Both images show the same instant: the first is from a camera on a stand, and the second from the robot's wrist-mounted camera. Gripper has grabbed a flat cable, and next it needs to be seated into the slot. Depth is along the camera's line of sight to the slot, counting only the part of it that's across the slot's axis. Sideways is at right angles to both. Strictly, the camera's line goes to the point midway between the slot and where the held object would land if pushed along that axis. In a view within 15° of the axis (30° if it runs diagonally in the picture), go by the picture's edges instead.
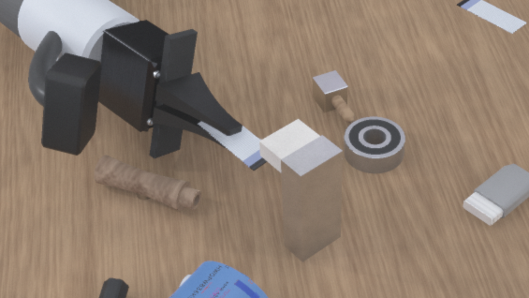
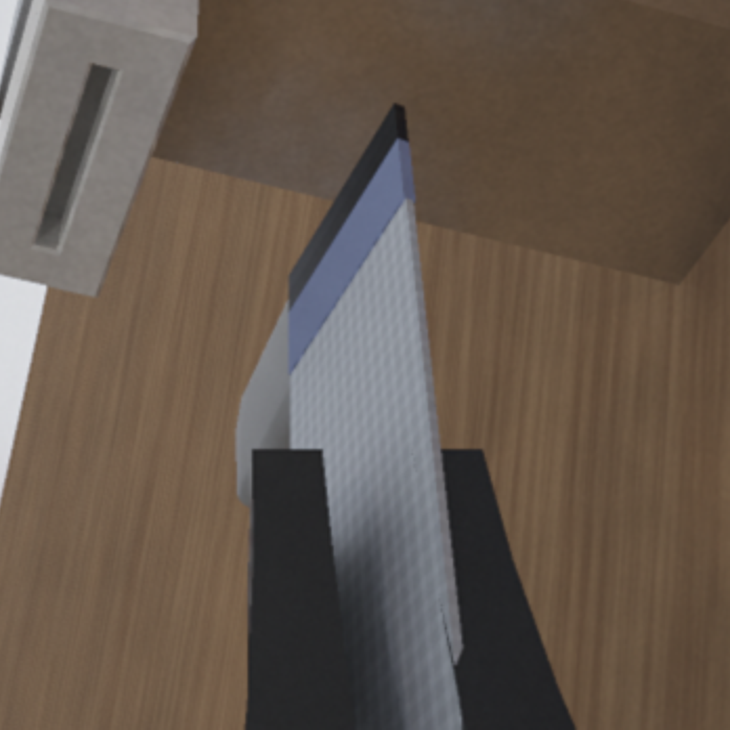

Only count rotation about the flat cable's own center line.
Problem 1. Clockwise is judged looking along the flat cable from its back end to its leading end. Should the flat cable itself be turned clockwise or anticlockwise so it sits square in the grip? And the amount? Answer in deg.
21.3 deg anticlockwise
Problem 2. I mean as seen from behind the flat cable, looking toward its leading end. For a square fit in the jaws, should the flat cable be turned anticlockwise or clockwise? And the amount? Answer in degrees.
21.3 deg anticlockwise
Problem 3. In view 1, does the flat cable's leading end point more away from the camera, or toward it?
Toward
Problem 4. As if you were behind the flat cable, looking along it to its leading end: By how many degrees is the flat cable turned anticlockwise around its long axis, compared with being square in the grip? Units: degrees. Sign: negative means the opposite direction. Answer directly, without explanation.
-21.3
